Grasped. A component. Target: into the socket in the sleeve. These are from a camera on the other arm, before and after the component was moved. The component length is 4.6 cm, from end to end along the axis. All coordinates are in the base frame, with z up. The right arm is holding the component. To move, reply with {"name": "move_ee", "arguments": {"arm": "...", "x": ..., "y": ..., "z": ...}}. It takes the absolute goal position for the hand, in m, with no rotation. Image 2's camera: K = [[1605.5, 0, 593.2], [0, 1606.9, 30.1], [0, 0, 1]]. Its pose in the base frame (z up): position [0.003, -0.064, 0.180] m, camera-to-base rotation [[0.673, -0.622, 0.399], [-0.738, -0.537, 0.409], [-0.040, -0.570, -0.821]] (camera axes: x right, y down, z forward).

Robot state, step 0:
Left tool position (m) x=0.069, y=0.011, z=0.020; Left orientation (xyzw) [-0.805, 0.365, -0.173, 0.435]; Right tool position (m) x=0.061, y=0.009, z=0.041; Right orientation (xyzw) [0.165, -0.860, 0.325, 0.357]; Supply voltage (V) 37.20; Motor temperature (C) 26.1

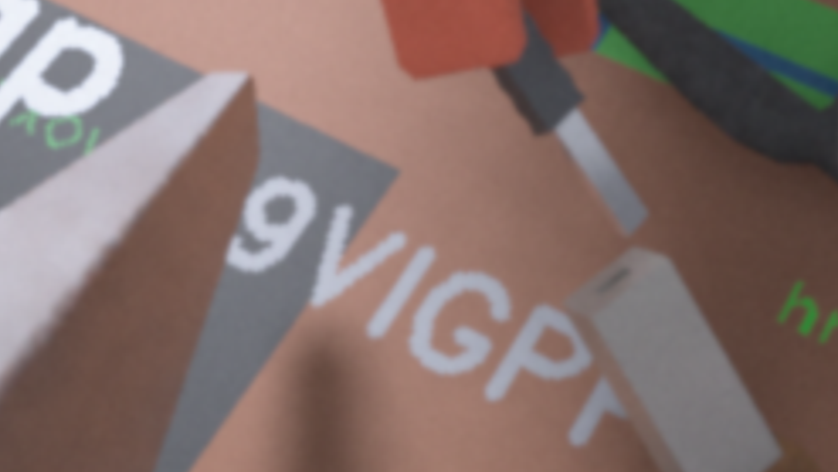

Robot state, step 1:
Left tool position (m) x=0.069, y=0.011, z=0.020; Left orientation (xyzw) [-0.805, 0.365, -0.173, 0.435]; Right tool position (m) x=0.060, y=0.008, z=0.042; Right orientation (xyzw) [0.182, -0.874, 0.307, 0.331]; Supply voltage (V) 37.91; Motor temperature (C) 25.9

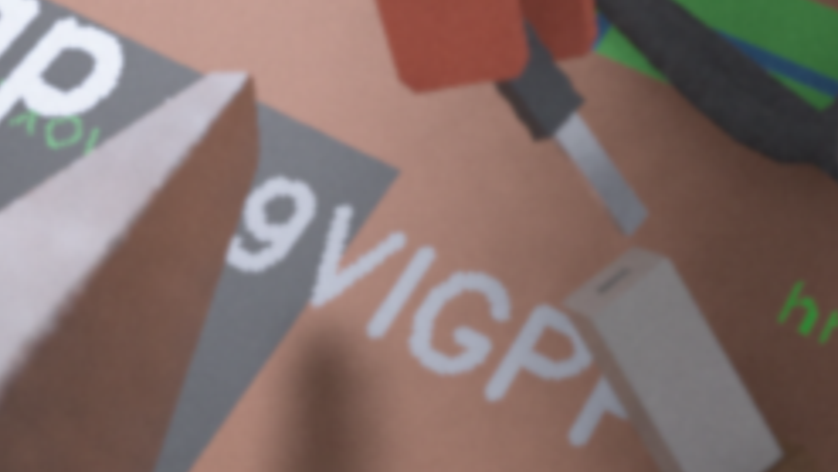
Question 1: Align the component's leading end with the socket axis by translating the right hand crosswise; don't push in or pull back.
{"name": "move_ee", "arguments": {"arm": "right", "x": 0.054, "y": 0.007, "z": 0.043}}

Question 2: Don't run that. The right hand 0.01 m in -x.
{"name": "move_ee", "arguments": {"arm": "right", "x": 0.050, "y": 0.008, "z": 0.042}}

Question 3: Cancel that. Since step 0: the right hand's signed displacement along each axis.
x=-0.001, y=-0.001, z=0.001
